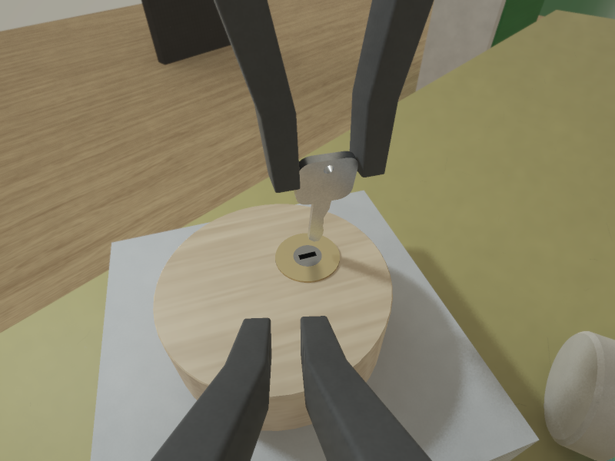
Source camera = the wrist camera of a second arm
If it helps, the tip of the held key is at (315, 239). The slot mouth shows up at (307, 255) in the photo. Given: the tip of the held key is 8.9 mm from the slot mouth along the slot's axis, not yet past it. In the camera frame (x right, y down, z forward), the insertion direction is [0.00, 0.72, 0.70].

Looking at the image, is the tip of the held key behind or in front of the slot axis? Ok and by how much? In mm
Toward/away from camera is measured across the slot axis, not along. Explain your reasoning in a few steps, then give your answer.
Leading end at (315, 239), slot at (307, 255)
Gap along the axis ≈ 8.9 mm
Pushed straight in, it lands at (315, 251)
Its miss has a component of 3.8 px away from the viewer
Scale that way ≈ 1.51 px/mm
Offset = 3.8 / 1.51 = 2.5 mm
Answer: behind, 2.5 mm
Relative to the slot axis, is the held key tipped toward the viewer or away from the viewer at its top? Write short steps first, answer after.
If it were straight, the held key would be seen about 45° from end-on
It's seen about 34° from end-on
Its top leans 45 - 34 = 11° toward the viewer, so its leading end points away from the viewer
Answer: toward
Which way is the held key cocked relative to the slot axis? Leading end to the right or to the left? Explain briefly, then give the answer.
Leading end at (315, 239)
50 mm back along its center line: (327, 163)
If it were straight, that would be at (317, 146)
The difference has a component of 10.0 px to the right
At about 2.7 px/mm, that's 10.0 / 2.7 = 3.7 mm
Its top leans asin(3.7 / 50) = 4° that way, so its leading end points to the left
Answer: left
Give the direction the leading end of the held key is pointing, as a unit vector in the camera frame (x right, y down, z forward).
[-0.07, 0.57, 0.82]
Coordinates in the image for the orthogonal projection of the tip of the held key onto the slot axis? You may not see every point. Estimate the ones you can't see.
(307, 242)
